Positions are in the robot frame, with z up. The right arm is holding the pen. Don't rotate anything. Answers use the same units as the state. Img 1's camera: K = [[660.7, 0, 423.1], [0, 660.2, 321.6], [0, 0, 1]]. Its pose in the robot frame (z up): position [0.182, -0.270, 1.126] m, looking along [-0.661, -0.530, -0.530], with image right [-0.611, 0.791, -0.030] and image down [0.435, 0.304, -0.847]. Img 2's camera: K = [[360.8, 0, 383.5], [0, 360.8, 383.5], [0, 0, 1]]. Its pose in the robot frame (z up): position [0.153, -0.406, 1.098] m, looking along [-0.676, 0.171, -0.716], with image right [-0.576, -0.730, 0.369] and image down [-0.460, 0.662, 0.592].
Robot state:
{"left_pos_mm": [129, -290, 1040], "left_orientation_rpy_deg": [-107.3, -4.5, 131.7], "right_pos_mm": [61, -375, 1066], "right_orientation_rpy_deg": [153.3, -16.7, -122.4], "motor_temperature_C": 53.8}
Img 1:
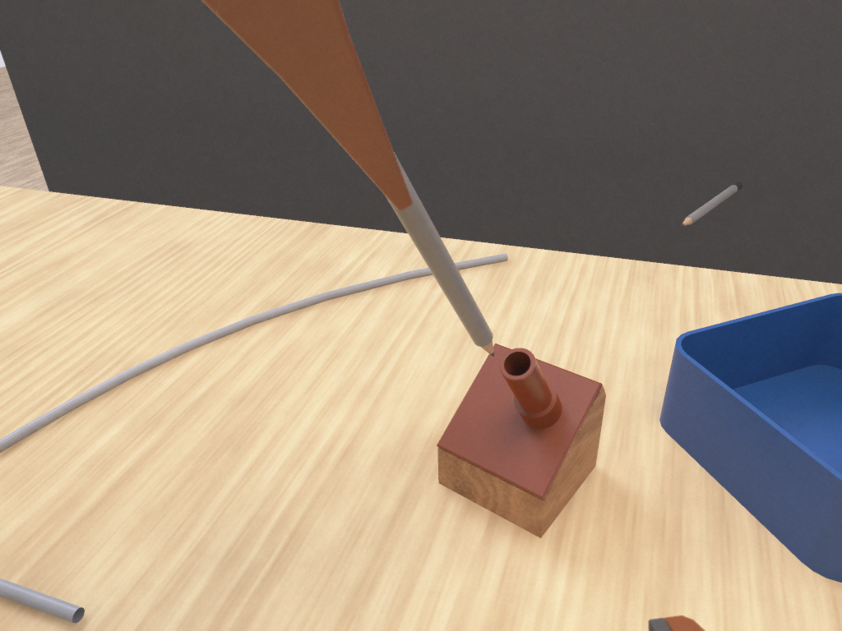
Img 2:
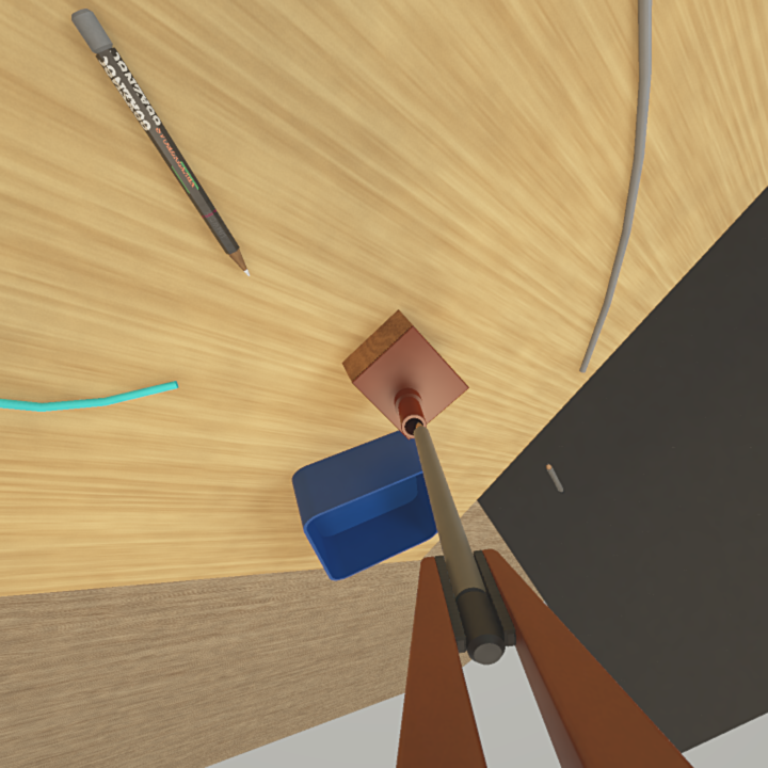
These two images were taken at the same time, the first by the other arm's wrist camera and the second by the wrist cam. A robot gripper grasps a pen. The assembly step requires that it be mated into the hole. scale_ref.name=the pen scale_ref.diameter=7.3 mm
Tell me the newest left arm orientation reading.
[-107.3, -4.5, 131.7]
